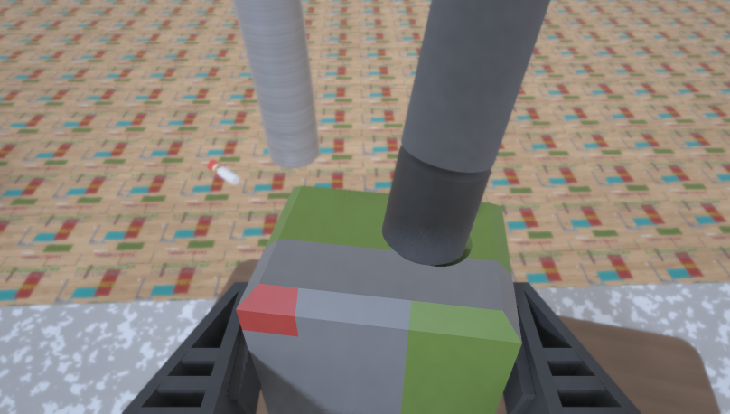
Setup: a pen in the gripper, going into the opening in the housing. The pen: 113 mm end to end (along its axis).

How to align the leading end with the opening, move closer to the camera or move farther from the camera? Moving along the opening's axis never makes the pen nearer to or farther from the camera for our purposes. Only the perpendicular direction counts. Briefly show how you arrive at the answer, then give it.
Leading end at (421, 243), opening at (436, 240)
Gap along the axis ≈ 7.7 mm
Pushed straight in, it lands at (416, 289)
Its miss has a component of 51.6 px closer to the camera
Scale that way ≈ 5.8 px/mm
Offset = 51.6 / 5.8 = 8.9 mm
So: Farther
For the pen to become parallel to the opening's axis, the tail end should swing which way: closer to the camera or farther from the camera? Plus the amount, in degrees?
10 degrees closer
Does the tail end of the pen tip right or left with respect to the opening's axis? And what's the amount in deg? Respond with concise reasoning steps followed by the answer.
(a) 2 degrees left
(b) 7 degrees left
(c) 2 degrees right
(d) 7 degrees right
Leading end at (421, 243)
20 mm back along its center line: (473, 57)
If it were straight, that would be at (440, 64)
The difference has a component of 32.3 px right
At about 12.25 px/mm, that's 32.3 / 12.25 = 2.6 mm
Its tail end leans asin(2.6 / 20) = 7° that way, so its leading end points left
So: d
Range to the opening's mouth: 5.9 cm
